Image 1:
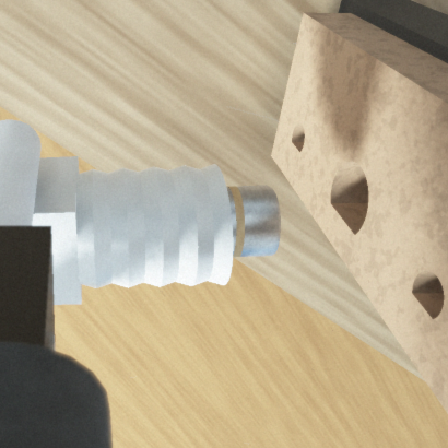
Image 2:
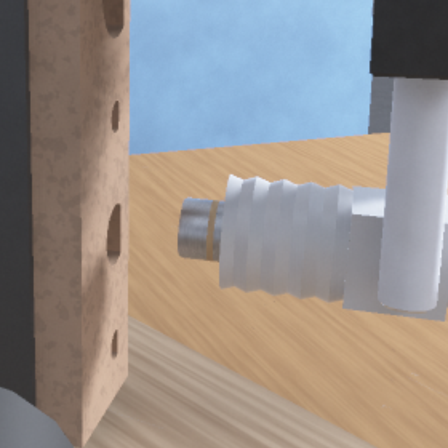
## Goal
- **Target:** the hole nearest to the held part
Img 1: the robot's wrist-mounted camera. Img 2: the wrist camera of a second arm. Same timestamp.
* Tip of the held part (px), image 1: [269, 221]
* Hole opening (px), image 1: [348, 199]
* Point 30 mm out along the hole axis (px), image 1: [217, 198]
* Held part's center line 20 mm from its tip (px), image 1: [182, 224]
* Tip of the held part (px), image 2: [182, 227]
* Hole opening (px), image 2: [115, 234]
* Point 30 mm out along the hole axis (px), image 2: [222, 246]
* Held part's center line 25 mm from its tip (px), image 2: [275, 237]
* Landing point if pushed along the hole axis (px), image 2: [120, 220]
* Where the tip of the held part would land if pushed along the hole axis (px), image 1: [347, 221]

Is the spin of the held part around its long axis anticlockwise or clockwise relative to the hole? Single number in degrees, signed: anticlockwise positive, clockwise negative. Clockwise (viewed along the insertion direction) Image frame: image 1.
0

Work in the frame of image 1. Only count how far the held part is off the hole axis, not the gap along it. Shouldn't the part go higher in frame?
Yes

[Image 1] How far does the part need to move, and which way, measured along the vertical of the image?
5.1 mm toward the top

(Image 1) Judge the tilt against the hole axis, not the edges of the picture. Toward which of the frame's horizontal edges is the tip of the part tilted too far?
Toward the top edge

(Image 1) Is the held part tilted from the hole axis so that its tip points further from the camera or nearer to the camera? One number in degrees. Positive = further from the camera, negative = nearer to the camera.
-3

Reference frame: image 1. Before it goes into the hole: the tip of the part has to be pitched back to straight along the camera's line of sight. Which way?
Away from the lens

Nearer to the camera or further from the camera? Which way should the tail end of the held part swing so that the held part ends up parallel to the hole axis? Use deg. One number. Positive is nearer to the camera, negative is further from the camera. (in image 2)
+4

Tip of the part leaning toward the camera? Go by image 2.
Yes
